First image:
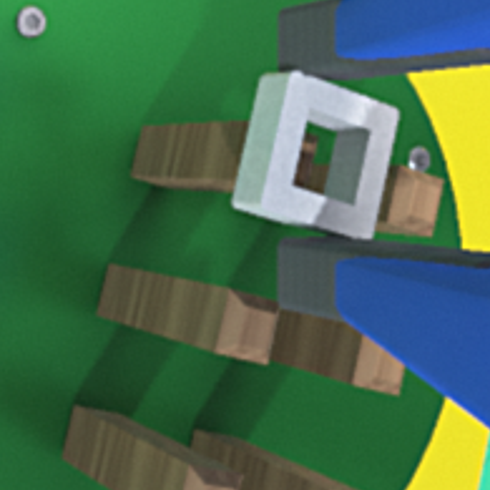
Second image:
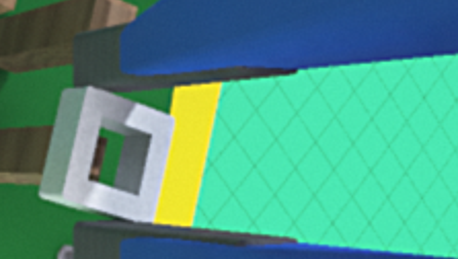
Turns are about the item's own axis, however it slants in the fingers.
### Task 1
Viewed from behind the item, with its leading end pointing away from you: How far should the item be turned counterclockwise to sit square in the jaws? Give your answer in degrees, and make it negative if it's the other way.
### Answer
15
